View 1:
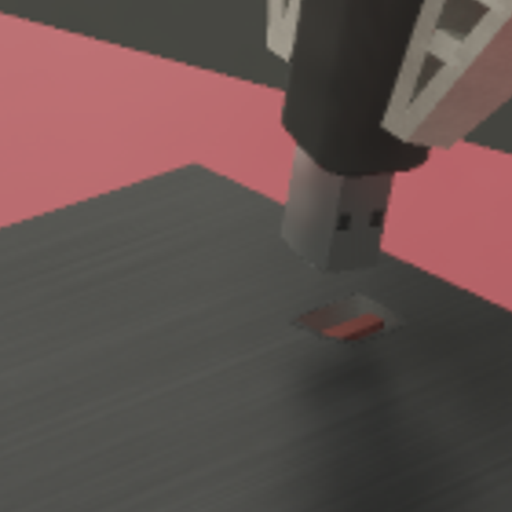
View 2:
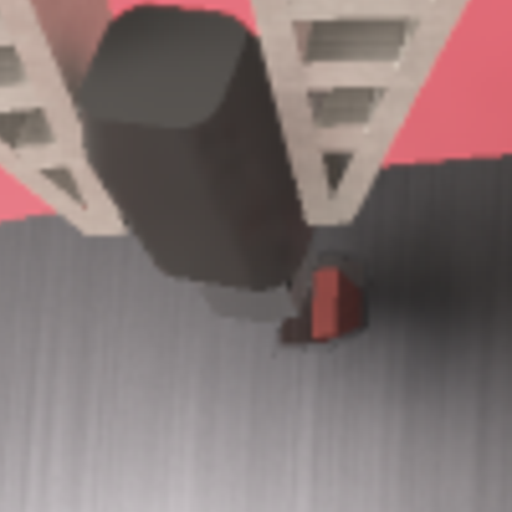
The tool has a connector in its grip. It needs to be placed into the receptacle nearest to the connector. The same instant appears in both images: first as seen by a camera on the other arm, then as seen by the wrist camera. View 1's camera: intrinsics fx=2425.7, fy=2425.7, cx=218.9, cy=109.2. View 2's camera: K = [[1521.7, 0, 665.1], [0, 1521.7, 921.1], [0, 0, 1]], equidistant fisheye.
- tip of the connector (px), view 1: x=333, y=252
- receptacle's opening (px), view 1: x=351, y=319
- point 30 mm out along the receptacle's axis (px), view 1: x=344, y=27
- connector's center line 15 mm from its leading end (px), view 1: x=358, y=115
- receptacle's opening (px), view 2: x=321, y=299
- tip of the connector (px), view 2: x=269, y=280
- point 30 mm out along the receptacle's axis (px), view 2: x=172, y=174
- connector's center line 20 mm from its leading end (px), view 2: x=215, y=173
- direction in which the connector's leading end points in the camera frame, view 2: [-0.05, 0.00, 1.00]
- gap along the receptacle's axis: 6.4 mm
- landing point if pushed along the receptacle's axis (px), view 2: x=296, y=303
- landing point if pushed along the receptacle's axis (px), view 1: x=334, y=311
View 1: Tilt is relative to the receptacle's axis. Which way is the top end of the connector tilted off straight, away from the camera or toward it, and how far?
Toward the camera, 5 degrees
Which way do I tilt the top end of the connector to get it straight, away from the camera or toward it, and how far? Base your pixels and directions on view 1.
Away from the camera, 5 degrees
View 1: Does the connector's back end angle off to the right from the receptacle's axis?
yes
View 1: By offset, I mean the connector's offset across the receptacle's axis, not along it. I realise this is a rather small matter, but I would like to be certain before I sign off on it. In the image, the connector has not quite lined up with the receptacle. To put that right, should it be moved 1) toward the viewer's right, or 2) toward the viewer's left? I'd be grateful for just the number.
1
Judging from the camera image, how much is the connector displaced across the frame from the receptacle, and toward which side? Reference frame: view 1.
1.6 mm toward the left
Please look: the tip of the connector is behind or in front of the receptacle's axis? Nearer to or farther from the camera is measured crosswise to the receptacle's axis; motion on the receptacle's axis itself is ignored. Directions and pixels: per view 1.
behind
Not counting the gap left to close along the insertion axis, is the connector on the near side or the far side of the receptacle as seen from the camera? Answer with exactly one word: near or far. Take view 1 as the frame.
far
